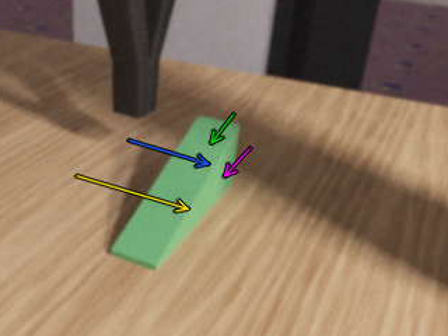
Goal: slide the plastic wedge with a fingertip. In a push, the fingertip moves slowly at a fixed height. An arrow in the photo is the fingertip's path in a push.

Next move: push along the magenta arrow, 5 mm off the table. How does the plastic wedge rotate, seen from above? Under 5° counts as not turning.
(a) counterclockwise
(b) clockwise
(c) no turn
c
